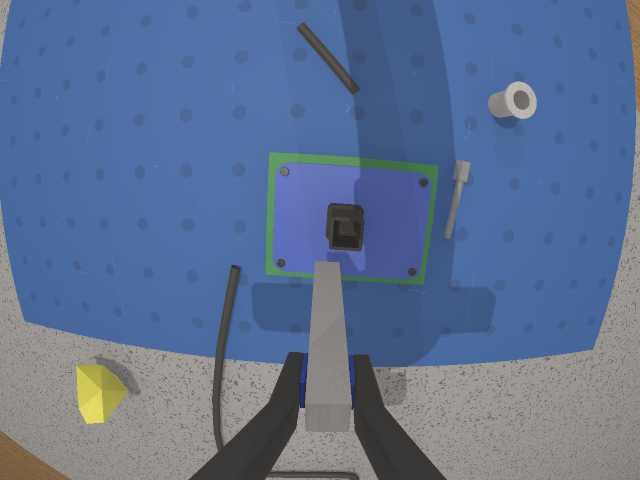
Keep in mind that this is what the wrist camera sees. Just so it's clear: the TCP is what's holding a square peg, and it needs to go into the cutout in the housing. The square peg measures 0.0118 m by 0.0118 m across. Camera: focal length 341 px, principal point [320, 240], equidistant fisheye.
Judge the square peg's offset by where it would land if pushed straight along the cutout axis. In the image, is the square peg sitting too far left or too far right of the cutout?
Left
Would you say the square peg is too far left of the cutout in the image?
Yes
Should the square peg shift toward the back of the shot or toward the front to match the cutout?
Toward the front
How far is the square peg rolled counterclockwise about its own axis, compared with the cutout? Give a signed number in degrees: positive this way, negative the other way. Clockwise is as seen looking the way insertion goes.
2.4
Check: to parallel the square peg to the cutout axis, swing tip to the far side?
yes
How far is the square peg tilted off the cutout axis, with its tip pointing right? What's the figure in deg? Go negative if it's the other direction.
-0.9
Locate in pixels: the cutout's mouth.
[346, 234]
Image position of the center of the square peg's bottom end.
[326, 272]
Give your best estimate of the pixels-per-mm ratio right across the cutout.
2.0
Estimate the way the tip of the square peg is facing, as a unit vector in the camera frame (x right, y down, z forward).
[0.01, -0.33, 0.94]
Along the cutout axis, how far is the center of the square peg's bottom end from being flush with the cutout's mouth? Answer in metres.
Can't tell exactly from nearly end-on: roughly 0.0010 to 0.0190 m. A look from the side would help.
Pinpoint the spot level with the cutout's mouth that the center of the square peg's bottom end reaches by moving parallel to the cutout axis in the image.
[327, 267]
